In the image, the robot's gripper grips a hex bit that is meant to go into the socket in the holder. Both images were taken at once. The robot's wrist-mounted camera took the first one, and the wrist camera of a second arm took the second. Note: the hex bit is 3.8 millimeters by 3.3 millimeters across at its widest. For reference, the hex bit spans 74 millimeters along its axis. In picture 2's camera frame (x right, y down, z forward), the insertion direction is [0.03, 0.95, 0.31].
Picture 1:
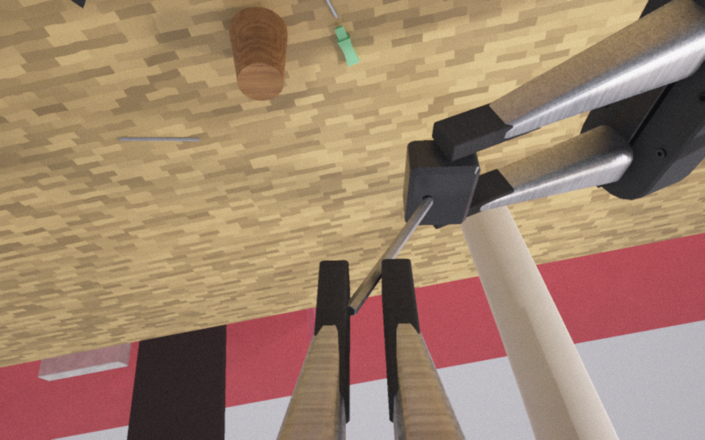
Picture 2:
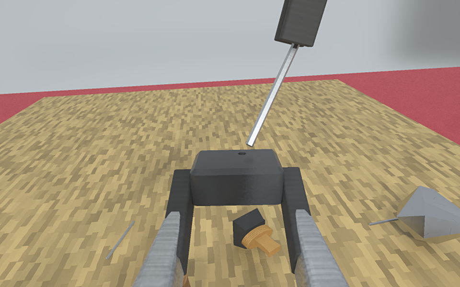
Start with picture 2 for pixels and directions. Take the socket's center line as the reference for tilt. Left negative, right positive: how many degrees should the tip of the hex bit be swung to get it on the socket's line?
25°
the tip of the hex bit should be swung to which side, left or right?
right
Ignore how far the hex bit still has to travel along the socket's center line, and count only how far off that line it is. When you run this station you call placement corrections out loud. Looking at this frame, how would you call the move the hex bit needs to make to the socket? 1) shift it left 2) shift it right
1
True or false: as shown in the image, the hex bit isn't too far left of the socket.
True
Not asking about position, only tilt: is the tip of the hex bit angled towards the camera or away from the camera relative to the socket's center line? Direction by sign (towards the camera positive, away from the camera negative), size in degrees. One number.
28
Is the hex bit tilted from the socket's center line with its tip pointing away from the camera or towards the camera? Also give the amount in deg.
28° towards
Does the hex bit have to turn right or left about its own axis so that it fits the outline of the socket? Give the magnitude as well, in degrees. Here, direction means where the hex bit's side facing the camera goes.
Can't tell exactly from this view: probably between 22° left and 7° right. A closer look or another angle would help.
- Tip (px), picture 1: (428, 200)
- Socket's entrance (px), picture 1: (427, 198)
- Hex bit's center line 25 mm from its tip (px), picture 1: (408, 228)
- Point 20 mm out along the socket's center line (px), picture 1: (432, 240)
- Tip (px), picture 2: (248, 145)
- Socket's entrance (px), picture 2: (242, 153)
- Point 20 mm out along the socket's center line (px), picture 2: (241, 110)
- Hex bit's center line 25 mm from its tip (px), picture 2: (271, 97)
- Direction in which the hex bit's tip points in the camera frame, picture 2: [-0.42, 0.90, -0.13]
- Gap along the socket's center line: 4 mm
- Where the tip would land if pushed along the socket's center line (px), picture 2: (249, 153)
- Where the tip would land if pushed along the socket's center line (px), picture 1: (428, 193)
